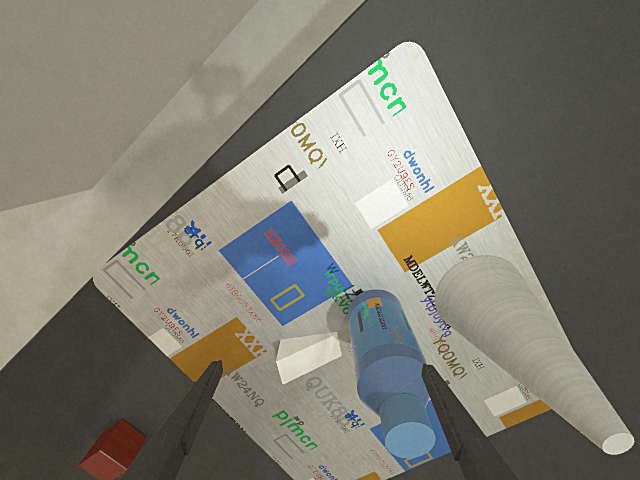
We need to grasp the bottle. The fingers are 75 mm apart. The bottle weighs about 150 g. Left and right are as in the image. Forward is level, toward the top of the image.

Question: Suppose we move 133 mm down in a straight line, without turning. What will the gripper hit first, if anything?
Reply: Nothing
